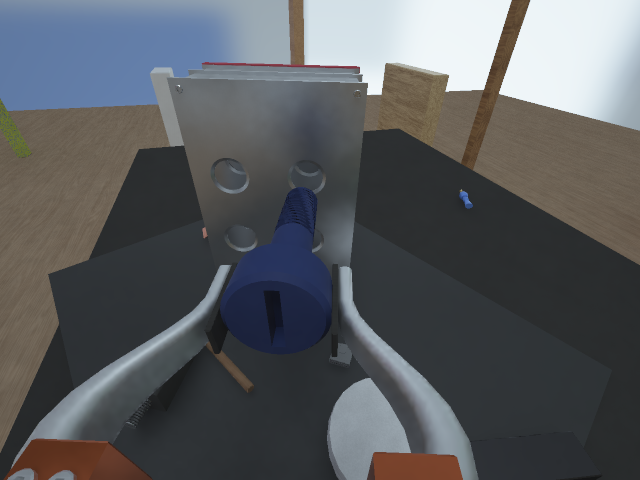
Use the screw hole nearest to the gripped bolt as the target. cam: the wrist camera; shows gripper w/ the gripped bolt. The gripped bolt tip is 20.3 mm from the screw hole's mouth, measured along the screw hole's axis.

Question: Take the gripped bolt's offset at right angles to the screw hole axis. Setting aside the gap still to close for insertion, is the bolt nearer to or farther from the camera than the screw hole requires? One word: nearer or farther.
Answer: farther

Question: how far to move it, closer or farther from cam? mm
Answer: closer, 6 mm

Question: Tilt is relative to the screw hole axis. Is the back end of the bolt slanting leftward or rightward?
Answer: It slants leftward.

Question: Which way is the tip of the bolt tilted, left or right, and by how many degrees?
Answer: Right, 2 degrees

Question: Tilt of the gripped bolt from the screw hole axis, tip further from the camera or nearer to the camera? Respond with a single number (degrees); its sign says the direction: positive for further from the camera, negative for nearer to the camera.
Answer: +5

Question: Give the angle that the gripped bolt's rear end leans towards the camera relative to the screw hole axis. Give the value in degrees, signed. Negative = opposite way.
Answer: +5

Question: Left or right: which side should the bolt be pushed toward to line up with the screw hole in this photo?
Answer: right

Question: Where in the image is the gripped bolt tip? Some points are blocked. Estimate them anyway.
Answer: x=301, y=201

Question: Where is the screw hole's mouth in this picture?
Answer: x=306, y=178

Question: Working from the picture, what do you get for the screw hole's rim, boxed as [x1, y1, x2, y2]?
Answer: [290, 163, 322, 192]

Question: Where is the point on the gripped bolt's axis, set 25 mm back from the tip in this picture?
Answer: x=297, y=219

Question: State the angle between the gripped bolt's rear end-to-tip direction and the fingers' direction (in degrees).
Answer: 7

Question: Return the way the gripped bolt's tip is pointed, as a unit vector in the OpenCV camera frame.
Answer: [0.03, -0.52, 0.86]
